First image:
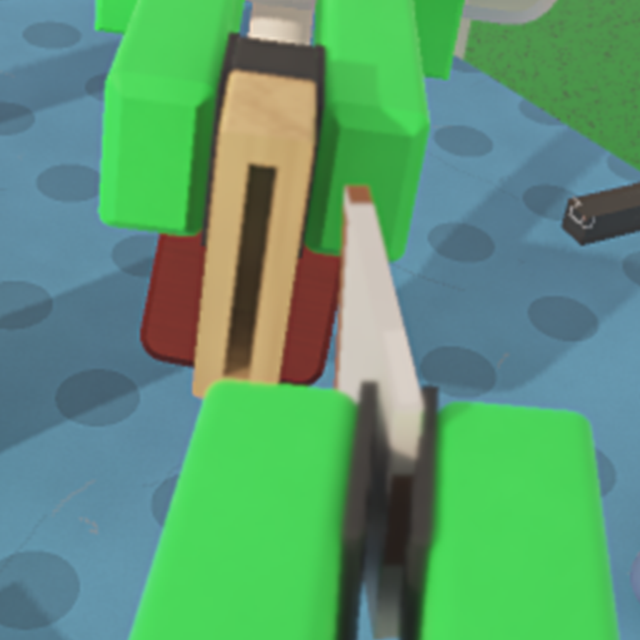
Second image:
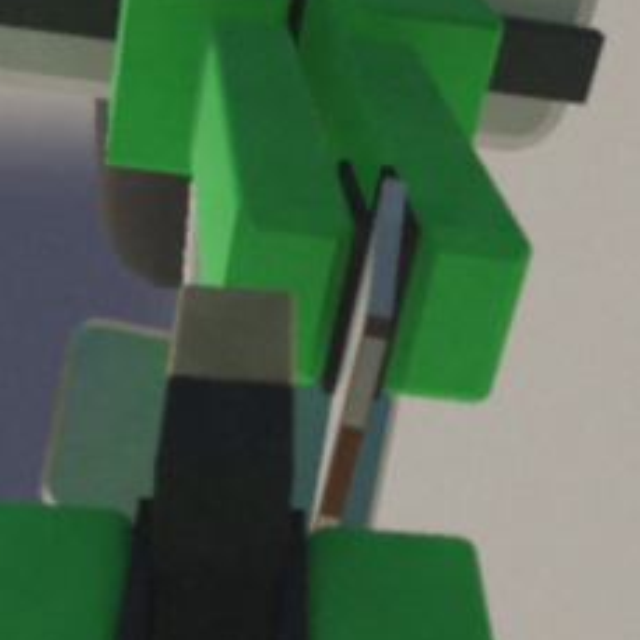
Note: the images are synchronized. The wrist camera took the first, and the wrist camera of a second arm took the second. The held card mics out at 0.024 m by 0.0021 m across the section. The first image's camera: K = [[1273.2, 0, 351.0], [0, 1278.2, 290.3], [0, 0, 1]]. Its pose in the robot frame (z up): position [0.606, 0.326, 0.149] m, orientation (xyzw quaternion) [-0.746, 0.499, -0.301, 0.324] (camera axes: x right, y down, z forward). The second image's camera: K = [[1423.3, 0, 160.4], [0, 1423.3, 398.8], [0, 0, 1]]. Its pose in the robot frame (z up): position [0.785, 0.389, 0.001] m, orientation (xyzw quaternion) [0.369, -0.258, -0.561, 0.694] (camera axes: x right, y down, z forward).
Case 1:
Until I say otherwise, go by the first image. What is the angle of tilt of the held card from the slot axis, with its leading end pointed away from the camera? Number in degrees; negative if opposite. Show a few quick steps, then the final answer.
If it were straight, the held card would be seen about 33° from end-on
It's seen about 35° from end-on
Its back end leans 35 - 33 = 2° farther from the camera, so its leading end points closer to the camera
Final answer: -2
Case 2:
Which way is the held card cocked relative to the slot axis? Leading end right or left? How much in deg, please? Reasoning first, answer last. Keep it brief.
Leading end at x=349, y=294
30 mm back along its center line: x=393, y=514
If it were straight, that would be at x=351, y=506
The difference has a component of 42.0 px right
At about 13.01 px/mm, that's 42.0 / 13.01 = 3.2 mm
Its back end leans asin(3.2 / 30) = 6° that way, so its leading end points left
Final answer: 6° left
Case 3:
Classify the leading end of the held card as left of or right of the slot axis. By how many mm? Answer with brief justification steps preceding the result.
Leading end at x=349, y=294, slot at x=248, y=277
Gap along the axis ≈ 2.7 mm
Pushed straight in, it lands at x=349, y=279
Its miss has a component of 100.6 px right
Scale that way ≈ 10.21 px/mm
Offset = 100.6 / 10.21 = 9.9 mm
Final answer: 9.9 mm right
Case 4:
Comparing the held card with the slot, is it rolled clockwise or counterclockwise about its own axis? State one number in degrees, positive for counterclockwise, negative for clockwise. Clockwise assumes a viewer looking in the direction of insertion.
6
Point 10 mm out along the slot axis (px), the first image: x=242, y=335
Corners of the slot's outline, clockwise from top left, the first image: x=248, y=162, x=278, y=166, x=249, y=380, x=222, y=377
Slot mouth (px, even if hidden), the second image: x=225, y=457
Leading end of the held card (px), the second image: x=344, y=460
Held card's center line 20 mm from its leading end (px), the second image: x=361, y=344
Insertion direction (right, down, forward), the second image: [-0.08, 0.51, -0.86]
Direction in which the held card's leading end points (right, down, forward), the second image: [-0.19, 0.51, -0.84]
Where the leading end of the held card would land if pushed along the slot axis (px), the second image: x=345, y=478
